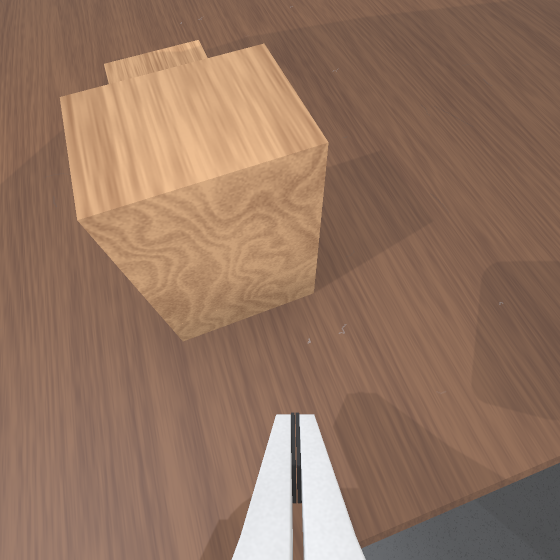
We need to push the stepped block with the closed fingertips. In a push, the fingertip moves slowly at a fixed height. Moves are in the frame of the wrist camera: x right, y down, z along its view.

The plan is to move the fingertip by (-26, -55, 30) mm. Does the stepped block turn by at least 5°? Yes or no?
No
